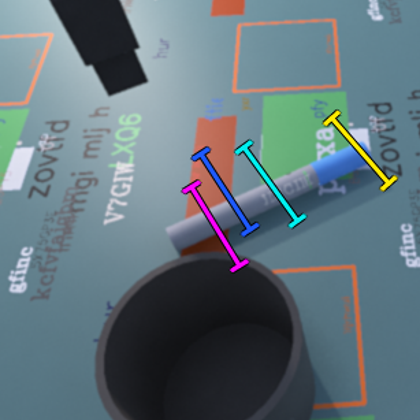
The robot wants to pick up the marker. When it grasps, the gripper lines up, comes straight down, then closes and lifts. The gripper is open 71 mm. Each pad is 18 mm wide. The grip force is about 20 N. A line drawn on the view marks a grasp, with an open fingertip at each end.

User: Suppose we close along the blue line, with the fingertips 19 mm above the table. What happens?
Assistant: The fingers miss it, and close on air.
